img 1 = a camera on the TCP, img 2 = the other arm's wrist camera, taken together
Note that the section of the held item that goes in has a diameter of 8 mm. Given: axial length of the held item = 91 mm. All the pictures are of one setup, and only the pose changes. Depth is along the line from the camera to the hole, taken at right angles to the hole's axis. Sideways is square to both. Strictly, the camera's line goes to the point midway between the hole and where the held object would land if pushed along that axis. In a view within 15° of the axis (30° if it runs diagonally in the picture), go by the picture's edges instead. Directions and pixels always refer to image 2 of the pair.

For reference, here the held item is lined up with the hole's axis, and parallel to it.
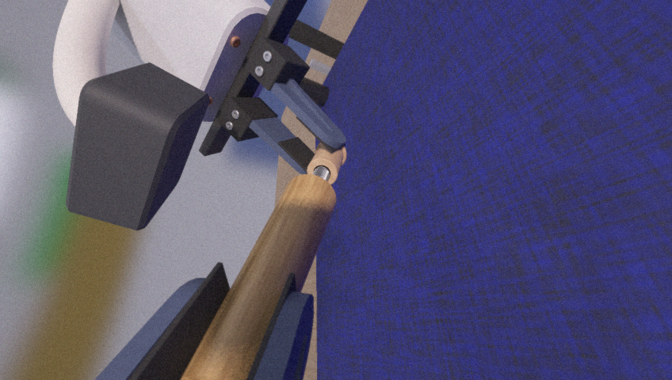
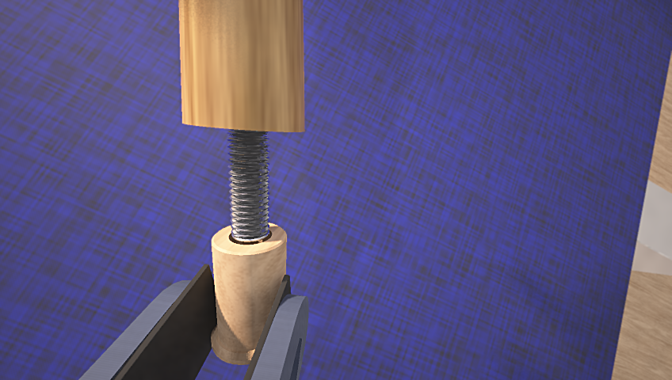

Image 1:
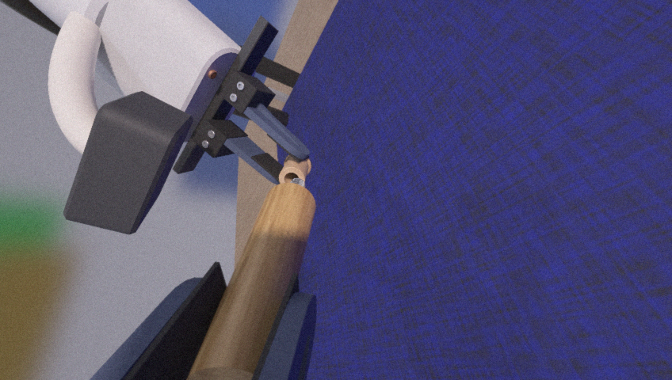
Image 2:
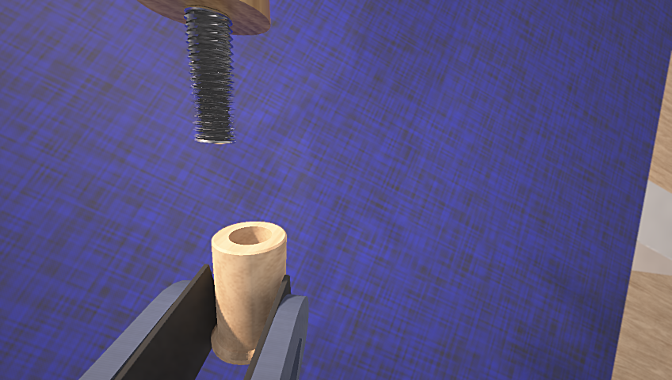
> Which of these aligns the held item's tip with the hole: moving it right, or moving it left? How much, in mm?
right, 6 mm
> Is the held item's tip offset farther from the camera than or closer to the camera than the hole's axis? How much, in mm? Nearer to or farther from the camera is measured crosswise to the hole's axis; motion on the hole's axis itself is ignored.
farther, 5 mm
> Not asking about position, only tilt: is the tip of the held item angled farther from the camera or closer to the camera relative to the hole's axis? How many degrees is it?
0°
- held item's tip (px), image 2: (216, 142)
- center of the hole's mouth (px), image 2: (250, 234)
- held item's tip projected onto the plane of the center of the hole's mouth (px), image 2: (221, 227)
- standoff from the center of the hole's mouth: 19 mm

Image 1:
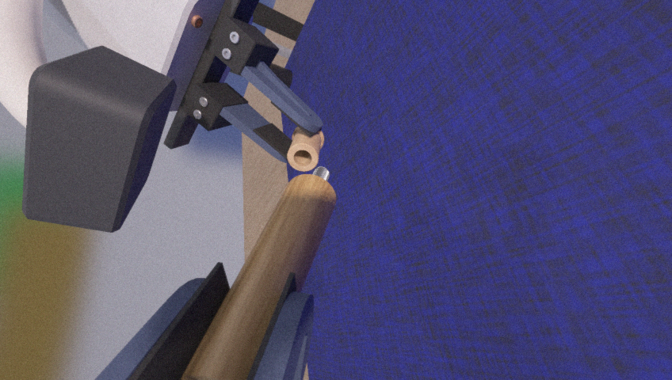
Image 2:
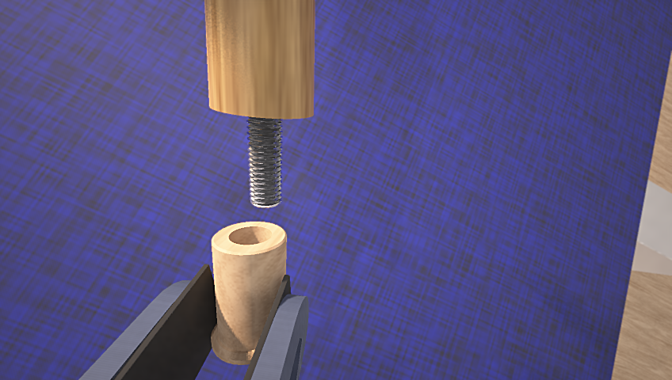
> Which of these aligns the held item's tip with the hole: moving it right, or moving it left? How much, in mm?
left, 4 mm
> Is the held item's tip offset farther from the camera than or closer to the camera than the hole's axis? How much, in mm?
farther, 11 mm
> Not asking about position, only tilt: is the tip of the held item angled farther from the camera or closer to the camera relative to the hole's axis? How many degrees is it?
farther, 9°
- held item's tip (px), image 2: (266, 201)
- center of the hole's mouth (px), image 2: (250, 234)
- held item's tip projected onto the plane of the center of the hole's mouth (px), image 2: (266, 215)
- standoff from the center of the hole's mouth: 4 mm

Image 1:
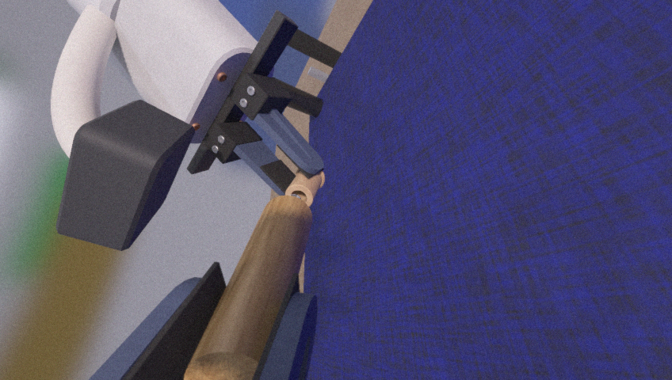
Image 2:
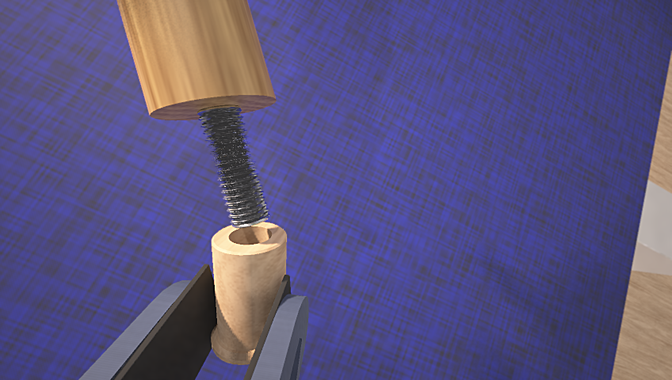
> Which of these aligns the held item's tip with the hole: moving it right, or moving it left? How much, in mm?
0 mm
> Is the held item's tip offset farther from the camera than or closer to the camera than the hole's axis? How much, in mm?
closer, 1 mm
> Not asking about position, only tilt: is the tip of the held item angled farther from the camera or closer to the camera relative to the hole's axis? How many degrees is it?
closer, 8°
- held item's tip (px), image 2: (251, 221)
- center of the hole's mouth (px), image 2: (250, 234)
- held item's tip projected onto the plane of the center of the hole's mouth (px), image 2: (251, 237)
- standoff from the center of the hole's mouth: 4 mm

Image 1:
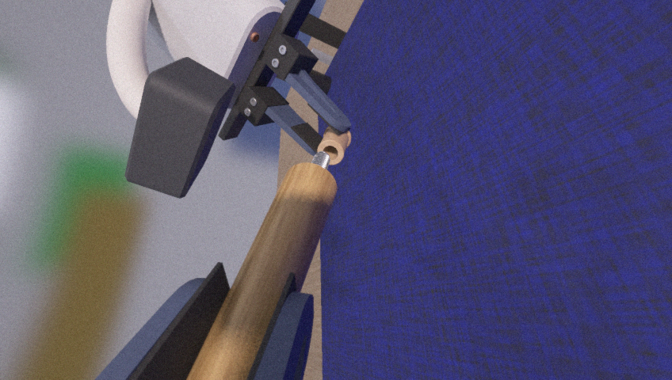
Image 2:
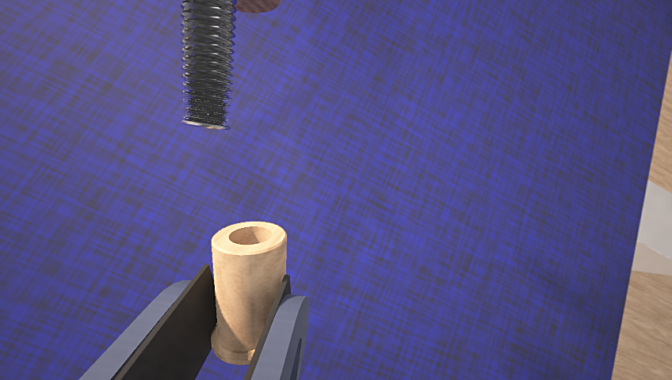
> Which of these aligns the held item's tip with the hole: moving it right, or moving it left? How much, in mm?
right, 7 mm
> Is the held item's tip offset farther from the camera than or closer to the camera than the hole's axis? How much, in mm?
closer, 1 mm
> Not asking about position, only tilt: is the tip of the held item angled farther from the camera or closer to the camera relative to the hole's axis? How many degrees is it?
0°
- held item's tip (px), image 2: (207, 126)
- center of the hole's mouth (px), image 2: (250, 234)
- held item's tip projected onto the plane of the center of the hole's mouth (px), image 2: (214, 240)
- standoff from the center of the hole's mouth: 23 mm

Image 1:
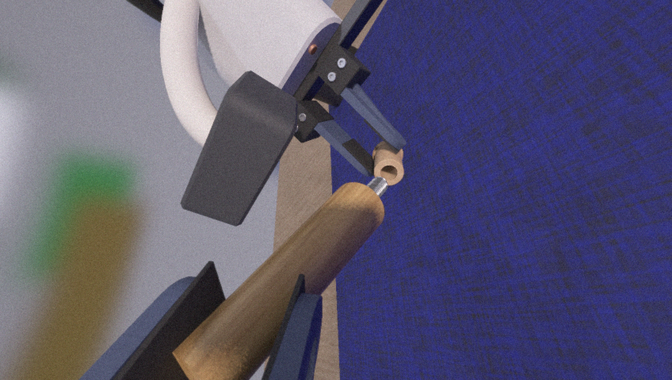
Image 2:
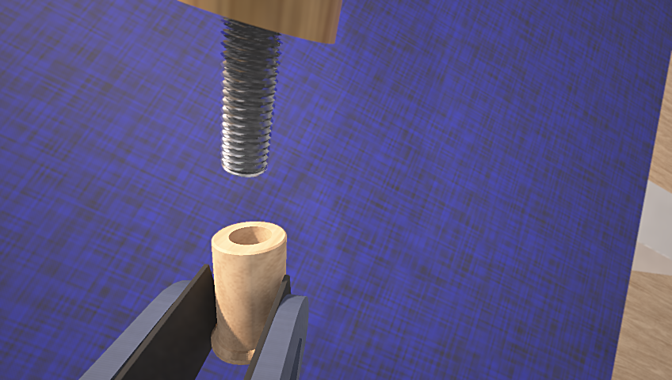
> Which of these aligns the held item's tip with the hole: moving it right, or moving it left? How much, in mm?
right, 1 mm
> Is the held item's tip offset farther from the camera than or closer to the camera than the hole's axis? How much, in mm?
closer, 5 mm
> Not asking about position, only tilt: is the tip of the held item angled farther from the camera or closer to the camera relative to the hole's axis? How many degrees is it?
farther, 21°
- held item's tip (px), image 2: (244, 166)
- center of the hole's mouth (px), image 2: (250, 234)
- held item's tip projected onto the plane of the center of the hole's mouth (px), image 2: (247, 246)
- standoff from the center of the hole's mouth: 16 mm
